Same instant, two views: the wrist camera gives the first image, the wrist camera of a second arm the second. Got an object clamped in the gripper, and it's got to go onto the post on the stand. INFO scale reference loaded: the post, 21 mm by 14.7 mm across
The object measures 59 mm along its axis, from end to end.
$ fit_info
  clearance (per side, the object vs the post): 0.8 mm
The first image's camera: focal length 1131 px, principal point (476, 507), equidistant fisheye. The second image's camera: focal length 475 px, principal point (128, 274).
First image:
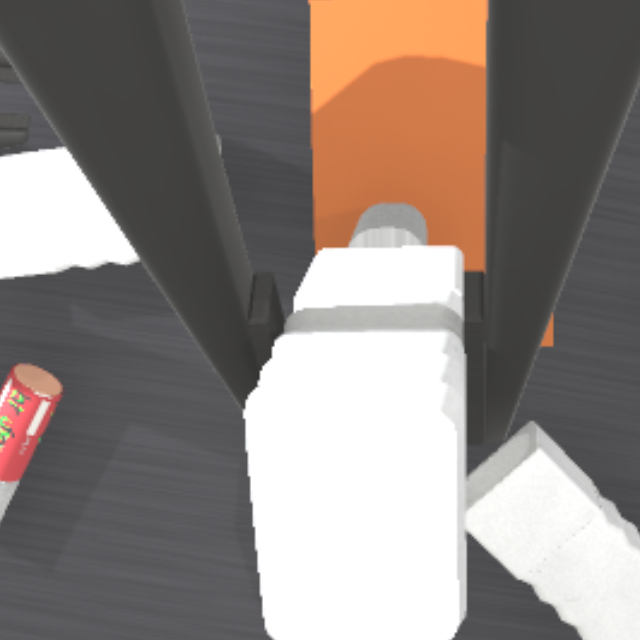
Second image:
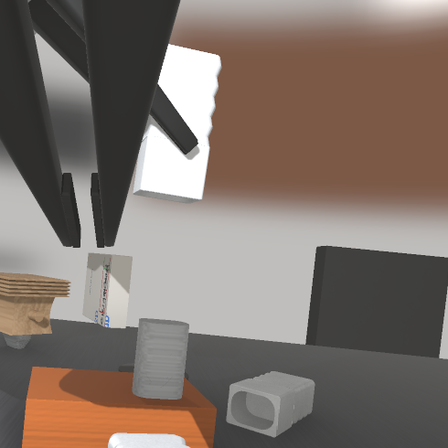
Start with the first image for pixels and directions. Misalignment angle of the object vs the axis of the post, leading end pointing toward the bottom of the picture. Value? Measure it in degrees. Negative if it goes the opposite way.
-2
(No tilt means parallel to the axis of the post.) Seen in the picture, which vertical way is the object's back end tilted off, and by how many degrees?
Down, 2°
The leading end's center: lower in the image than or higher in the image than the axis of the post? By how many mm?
3.8 mm higher
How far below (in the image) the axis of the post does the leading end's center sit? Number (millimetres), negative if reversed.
-3.8
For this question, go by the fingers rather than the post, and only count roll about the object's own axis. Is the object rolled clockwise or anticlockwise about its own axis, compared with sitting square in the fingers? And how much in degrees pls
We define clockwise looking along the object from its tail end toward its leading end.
0 degrees
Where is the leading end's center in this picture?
(391, 339)
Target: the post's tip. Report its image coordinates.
(385, 283)
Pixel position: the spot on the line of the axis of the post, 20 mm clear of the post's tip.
(380, 309)
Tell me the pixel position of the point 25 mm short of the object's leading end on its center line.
(379, 403)
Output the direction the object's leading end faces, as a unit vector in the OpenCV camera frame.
[-0.01, -0.44, 0.90]
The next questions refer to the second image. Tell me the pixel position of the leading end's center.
(166, 197)
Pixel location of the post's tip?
(164, 321)
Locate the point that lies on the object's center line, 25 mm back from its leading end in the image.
(174, 138)
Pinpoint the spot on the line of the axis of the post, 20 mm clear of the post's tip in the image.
(168, 275)
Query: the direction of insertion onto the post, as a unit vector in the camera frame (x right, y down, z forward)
[-0.10, 0.99, 0.03]
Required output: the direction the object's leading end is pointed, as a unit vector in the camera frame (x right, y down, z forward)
[-0.14, 0.99, 0.05]
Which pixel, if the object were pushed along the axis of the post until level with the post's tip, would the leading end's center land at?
(153, 320)
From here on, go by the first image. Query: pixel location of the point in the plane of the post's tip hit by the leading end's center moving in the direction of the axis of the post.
(402, 263)
